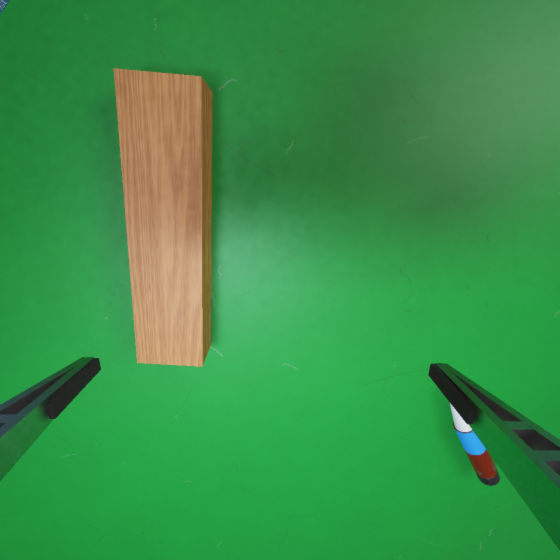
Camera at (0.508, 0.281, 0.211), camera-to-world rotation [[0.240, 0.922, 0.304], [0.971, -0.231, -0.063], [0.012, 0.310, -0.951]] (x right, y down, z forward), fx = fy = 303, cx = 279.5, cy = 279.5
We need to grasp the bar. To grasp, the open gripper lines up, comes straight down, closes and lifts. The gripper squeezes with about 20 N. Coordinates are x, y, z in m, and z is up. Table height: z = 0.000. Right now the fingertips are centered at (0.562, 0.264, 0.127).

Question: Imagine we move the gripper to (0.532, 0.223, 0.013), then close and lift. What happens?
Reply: It's held firmly, and lifts cleanly.

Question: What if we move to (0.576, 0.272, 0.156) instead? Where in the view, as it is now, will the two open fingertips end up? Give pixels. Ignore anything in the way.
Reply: (88, 474) and (524, 478)

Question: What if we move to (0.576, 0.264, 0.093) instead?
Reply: (157, 345) and (394, 349)

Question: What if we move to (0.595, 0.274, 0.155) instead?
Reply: (130, 521) and (526, 523)
